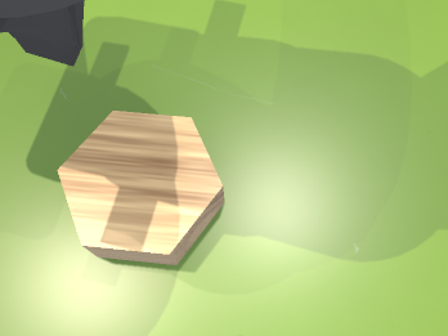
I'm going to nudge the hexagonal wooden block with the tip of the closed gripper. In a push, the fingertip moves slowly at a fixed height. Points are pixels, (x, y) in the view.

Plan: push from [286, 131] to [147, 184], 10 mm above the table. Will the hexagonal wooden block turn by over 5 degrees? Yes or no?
No
